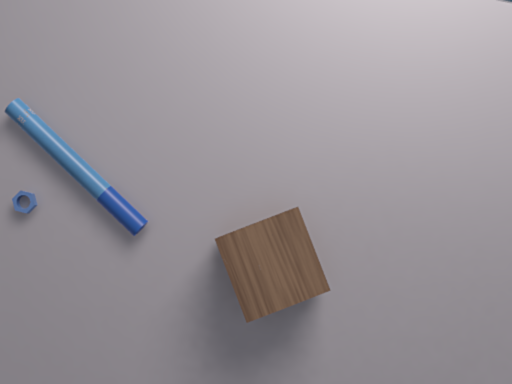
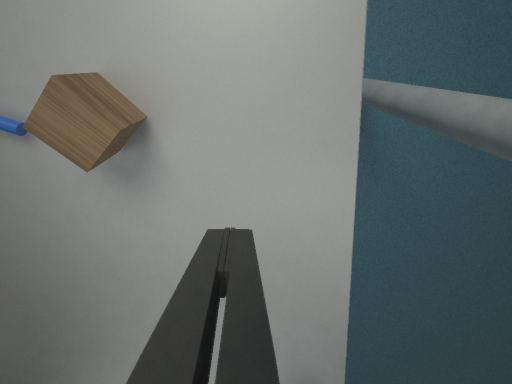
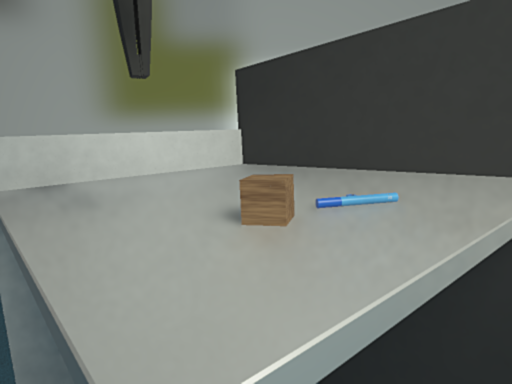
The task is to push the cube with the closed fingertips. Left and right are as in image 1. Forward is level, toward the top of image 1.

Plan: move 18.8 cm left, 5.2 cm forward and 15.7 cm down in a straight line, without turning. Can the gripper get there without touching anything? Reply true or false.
false
